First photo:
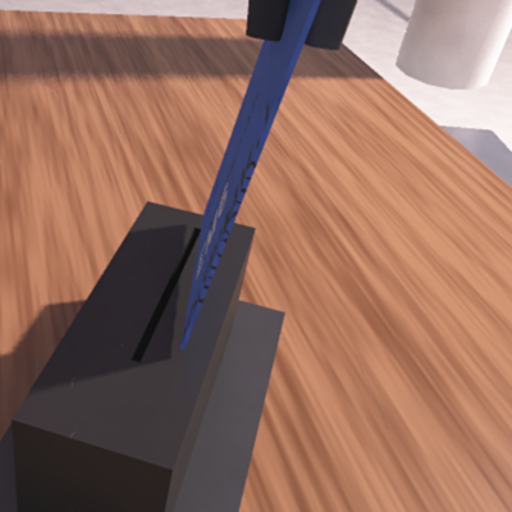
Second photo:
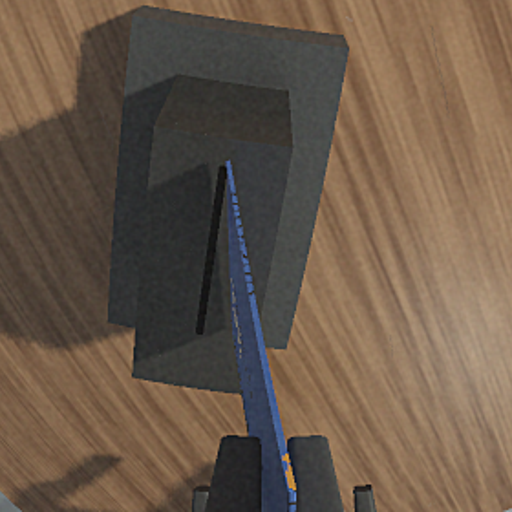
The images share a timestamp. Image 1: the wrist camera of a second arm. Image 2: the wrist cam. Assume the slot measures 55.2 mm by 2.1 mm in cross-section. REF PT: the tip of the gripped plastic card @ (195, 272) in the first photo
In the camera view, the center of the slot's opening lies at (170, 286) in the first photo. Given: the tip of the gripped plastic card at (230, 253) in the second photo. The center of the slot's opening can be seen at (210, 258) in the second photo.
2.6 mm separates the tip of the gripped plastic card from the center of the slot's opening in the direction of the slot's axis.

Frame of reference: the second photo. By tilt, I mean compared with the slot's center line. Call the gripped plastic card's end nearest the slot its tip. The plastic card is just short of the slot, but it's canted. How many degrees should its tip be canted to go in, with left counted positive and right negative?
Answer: -8°

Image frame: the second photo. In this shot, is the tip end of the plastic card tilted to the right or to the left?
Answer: It's tilted to the left.

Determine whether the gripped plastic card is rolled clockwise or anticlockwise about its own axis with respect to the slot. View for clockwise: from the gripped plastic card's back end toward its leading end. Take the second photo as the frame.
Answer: anticlockwise

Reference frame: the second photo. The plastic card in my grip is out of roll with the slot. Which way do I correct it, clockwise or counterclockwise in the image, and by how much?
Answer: Clockwise, by 8°.

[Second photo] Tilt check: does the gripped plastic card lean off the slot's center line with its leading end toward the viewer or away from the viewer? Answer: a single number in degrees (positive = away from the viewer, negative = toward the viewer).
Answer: -1

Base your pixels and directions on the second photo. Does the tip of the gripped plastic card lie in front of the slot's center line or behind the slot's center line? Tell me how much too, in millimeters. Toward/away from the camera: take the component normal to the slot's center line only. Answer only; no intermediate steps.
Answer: in front, 4.2 mm

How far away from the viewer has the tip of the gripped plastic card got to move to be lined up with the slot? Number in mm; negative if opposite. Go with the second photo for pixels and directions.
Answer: 4.2

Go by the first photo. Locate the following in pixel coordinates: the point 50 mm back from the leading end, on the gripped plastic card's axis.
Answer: (264, 83)

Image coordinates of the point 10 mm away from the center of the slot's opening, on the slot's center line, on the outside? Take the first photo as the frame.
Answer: (175, 253)

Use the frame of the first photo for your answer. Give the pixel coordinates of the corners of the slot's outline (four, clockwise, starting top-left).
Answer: (194, 227), (201, 229), (140, 361), (131, 358)

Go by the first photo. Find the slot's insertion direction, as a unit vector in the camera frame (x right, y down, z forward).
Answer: [-0.10, 0.76, 0.64]

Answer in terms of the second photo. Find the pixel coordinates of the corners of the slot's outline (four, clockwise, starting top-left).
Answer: (219, 166), (228, 167), (203, 334), (195, 333)

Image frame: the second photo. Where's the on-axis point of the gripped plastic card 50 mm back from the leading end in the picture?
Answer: (255, 407)

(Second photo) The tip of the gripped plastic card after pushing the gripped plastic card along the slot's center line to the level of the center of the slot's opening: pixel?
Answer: (231, 247)

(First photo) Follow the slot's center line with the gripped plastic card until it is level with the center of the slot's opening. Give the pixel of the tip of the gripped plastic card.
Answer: (193, 280)
